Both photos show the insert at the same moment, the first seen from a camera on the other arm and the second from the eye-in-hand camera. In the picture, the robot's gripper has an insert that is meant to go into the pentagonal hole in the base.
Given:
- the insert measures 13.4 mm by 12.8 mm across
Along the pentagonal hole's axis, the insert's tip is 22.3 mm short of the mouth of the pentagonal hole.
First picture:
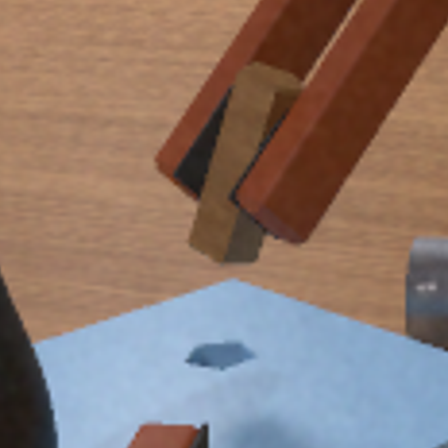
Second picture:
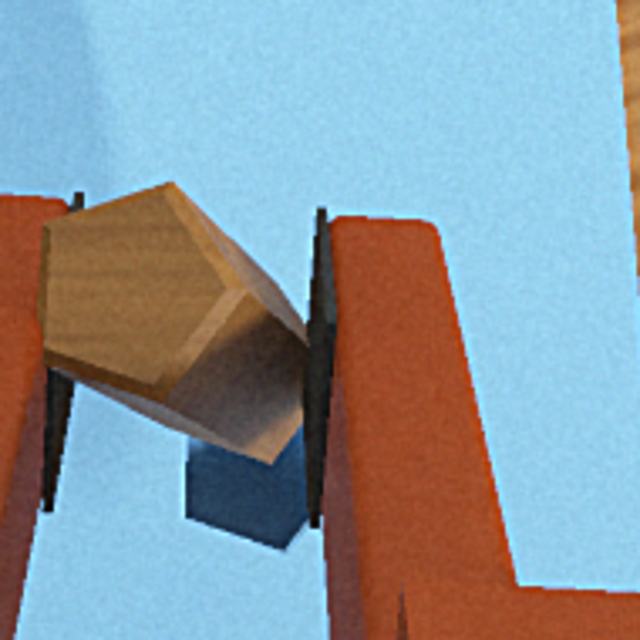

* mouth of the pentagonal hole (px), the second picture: (257, 468)
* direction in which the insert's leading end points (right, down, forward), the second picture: [0.17, 0.22, 0.96]

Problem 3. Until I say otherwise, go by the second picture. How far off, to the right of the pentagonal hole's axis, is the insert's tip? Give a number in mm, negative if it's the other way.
-3.2

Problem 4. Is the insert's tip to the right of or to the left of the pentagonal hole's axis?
left
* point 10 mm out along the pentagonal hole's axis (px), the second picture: (272, 429)
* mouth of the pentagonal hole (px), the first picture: (220, 354)

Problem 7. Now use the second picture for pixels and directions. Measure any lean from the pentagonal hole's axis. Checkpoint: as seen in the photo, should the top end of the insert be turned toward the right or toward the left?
right
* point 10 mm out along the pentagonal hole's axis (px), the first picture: (216, 308)
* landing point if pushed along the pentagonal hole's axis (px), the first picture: (231, 359)

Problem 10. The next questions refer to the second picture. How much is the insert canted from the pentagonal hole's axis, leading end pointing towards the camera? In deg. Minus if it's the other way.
-17

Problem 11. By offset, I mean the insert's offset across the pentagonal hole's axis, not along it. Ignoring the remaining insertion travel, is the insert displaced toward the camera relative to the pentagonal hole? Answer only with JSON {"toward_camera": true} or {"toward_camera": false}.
{"toward_camera": true}

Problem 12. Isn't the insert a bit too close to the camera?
Yes
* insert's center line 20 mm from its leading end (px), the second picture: (186, 331)
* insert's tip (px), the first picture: (221, 252)

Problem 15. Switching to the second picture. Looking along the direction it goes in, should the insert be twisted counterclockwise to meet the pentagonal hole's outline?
Yes.

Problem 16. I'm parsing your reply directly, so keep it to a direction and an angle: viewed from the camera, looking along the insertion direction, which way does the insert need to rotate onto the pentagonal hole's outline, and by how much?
counterclockwise 3°
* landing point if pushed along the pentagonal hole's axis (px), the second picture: (216, 467)
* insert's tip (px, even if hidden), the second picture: (247, 374)
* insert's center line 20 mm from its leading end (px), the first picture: (250, 156)

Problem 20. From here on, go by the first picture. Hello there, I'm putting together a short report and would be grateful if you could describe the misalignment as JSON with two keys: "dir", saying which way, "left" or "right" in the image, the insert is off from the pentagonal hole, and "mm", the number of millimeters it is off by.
{"dir": "right", "mm": 2.0}

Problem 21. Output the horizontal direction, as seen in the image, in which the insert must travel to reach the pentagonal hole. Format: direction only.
left
